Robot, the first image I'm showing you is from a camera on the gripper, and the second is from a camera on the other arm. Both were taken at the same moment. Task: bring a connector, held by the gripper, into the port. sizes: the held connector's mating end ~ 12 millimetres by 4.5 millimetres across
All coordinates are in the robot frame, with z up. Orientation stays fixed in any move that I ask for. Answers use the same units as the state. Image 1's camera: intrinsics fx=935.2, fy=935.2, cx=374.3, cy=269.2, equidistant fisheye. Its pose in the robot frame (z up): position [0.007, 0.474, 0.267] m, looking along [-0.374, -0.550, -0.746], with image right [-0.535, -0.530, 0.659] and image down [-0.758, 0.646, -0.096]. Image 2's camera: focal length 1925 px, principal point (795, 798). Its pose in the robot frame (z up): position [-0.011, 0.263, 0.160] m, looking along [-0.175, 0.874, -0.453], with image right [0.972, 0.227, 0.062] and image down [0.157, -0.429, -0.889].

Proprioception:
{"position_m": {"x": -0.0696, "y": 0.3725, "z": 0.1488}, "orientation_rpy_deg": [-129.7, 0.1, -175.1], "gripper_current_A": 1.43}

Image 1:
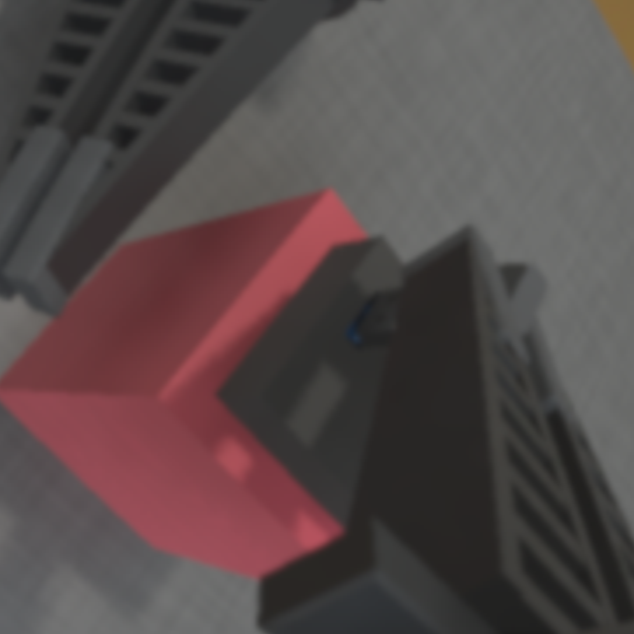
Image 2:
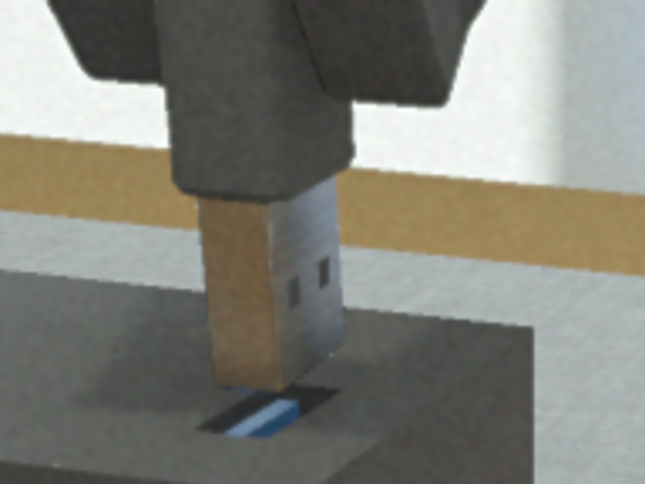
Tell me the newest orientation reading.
[-129.7, 0.1, -175.1]
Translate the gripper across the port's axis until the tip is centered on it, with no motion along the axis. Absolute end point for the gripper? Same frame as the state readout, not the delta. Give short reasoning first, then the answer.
Now at {"x": -0.0696, "y": 0.3725, "z": 0.1488}
Move by {"x": -0.0006, "y": -0.0006, "z": 0.0000}
x: -0.0696 - 0.0006 = -0.0702
y: 0.3725 - 0.0006 = 0.3719
z: 0.1488 + 0.0000 = 0.1488
Final answer: {"x": -0.0702, "y": 0.3719, "z": 0.1488}
